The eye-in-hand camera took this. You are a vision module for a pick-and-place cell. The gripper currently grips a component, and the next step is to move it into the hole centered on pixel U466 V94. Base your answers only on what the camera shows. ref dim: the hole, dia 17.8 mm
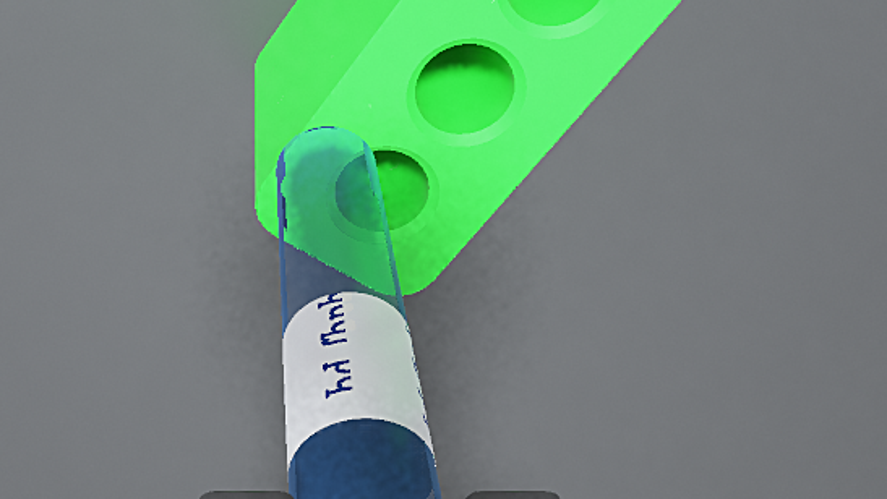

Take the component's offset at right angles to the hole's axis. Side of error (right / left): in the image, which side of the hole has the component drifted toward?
Left
